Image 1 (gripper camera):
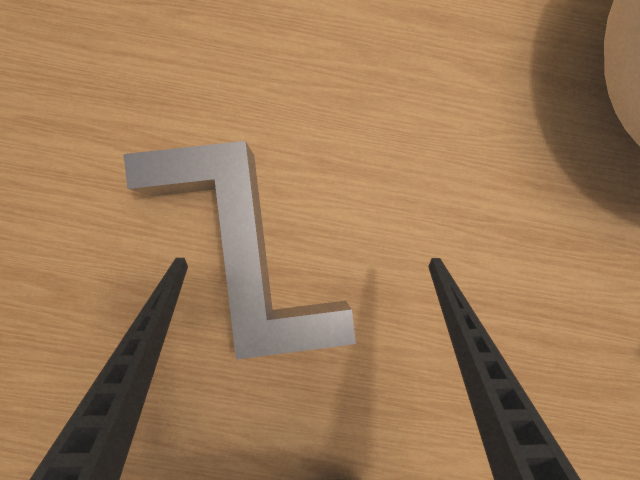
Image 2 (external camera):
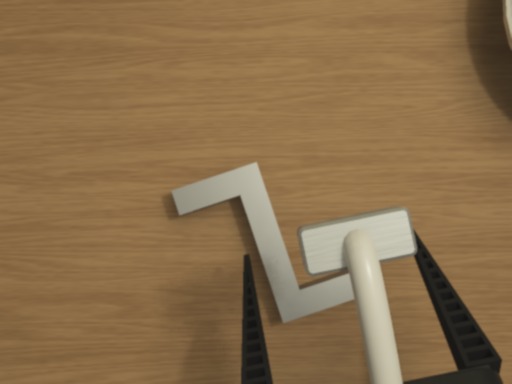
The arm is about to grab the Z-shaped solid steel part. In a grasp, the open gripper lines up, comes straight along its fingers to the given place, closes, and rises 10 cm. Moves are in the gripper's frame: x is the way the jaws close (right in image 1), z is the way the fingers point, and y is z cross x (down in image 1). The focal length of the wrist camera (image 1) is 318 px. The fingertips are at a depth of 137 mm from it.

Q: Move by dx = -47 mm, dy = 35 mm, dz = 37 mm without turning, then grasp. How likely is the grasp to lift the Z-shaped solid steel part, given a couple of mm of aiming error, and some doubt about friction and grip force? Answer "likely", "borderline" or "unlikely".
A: likely

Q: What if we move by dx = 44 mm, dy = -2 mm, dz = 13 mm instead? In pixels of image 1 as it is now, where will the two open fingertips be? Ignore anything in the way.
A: [290, 236] and [516, 237]
